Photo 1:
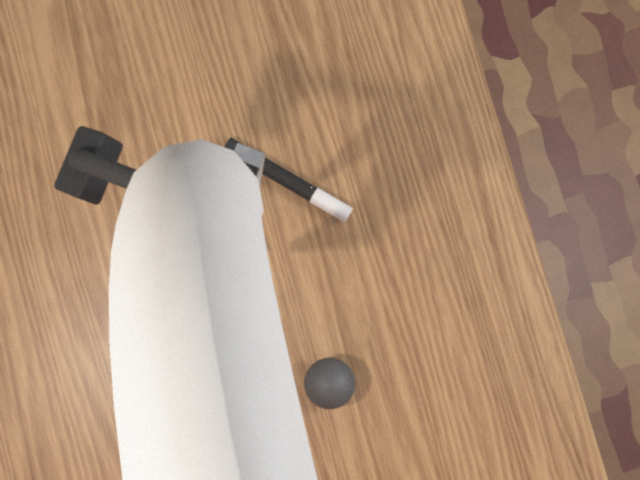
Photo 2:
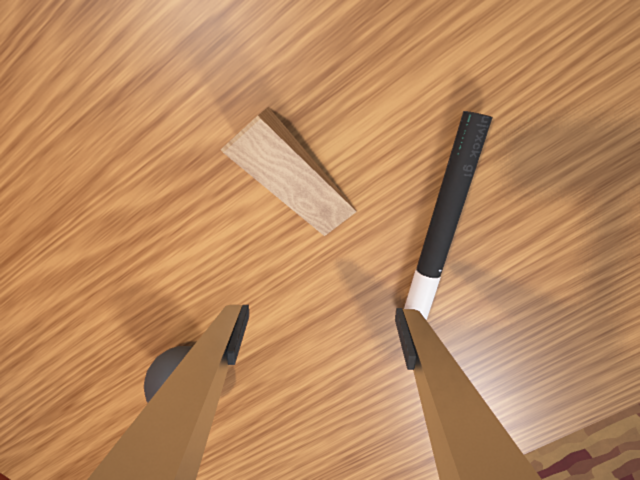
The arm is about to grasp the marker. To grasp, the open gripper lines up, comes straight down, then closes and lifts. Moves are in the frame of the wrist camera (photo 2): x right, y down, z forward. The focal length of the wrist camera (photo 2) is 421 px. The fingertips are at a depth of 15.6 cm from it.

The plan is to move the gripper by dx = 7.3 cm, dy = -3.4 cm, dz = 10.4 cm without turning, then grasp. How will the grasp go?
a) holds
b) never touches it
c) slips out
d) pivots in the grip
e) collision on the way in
a

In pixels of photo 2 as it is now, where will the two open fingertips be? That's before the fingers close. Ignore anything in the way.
[395, 227] and [482, 229]

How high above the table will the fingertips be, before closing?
0.7 cm

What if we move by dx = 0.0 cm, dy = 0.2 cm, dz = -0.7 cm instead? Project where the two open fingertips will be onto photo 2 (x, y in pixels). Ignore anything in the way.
[246, 317] and [398, 321]

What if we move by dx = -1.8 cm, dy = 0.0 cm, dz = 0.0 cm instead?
[201, 310] and [347, 313]
